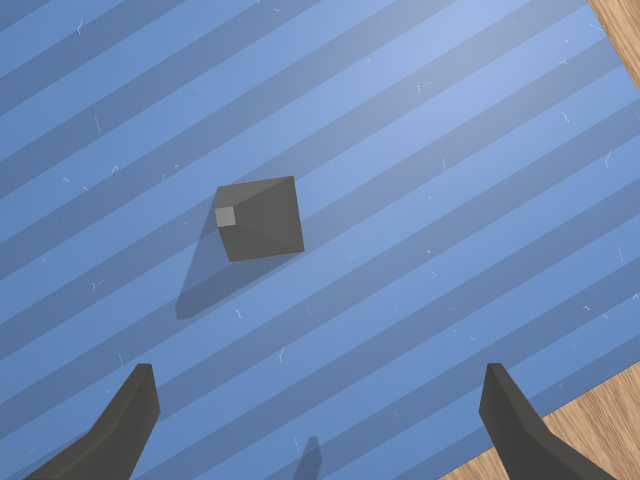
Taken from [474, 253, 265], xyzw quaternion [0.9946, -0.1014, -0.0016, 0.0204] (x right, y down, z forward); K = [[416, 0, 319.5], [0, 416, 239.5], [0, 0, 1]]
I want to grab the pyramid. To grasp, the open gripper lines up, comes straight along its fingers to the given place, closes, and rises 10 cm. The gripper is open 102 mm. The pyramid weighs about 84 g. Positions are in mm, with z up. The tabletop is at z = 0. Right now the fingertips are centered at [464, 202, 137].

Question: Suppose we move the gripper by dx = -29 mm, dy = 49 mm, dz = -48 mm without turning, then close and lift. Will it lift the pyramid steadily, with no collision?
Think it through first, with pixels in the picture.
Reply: Open fingertips: [109, 246] and [349, 246]
Their height above the table: 89 mm
Way in: clear.
The fingers overlap it by 5 mm from their tips.
Width at the pads: 10 mm
Once gripped, the pads press on it about 15° from head-on.
Weight: about 84 g
Center of mass: [254, 218]
The pads can hold that.
Answer: Yes

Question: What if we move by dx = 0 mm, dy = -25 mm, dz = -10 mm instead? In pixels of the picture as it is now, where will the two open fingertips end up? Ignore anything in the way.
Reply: [184, 450] and [485, 449]

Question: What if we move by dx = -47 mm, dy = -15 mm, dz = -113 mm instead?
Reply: [158, 353] and [332, 353]

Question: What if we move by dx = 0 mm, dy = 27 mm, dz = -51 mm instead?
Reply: [189, 283] and [425, 282]

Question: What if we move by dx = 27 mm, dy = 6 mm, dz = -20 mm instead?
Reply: [247, 336] and [530, 336]
